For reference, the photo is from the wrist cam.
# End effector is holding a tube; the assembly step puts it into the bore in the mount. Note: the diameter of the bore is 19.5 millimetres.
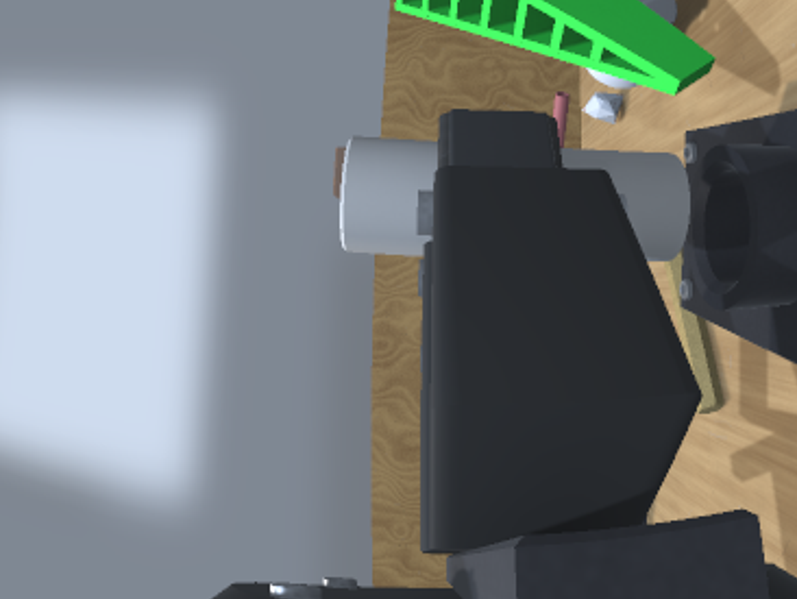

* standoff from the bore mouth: 8.7 mm
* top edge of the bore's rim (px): [718, 170]
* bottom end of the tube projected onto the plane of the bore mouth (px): [714, 206]
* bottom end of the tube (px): [667, 207]
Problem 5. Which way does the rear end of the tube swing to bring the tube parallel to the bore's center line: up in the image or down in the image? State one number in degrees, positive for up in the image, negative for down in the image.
-1
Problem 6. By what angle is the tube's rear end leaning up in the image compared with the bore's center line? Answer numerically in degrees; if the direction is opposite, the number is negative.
1
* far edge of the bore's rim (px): [696, 227]
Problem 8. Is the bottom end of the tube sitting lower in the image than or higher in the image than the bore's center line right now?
higher
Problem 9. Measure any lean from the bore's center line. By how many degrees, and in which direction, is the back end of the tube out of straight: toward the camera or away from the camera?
2°, toward the camera
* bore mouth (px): [718, 227]
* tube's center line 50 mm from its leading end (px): [363, 194]
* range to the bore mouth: 11.0 cm
